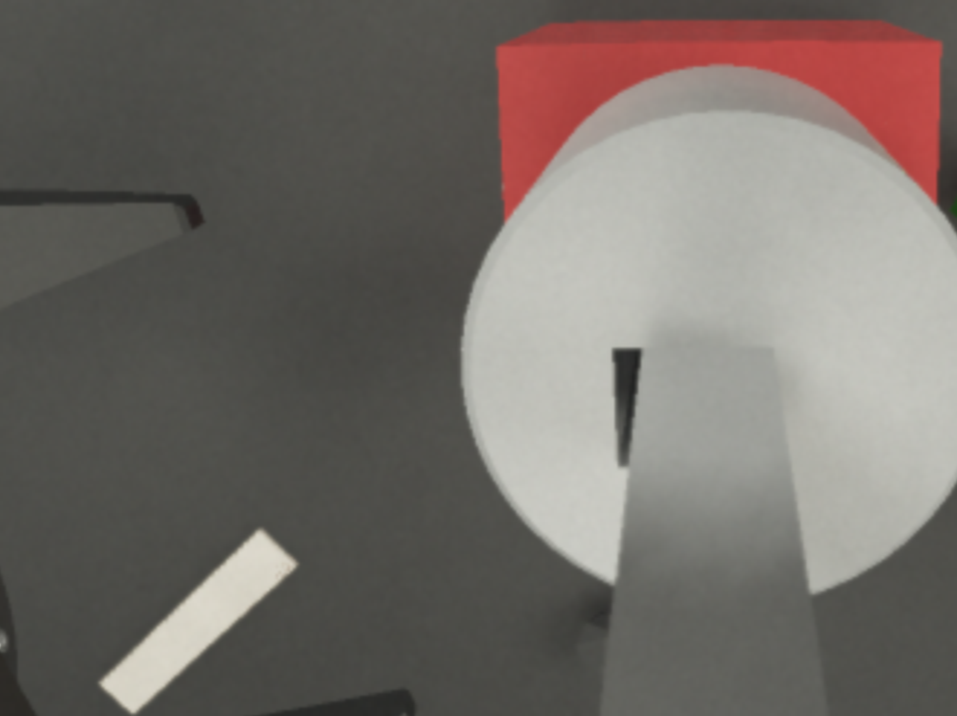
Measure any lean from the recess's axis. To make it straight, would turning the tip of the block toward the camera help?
No

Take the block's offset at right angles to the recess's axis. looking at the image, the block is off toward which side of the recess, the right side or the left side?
the right side

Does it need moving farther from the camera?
Yes.

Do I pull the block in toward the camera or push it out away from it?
Push it out away from the camera, 2 mm.

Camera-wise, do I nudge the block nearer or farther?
farther
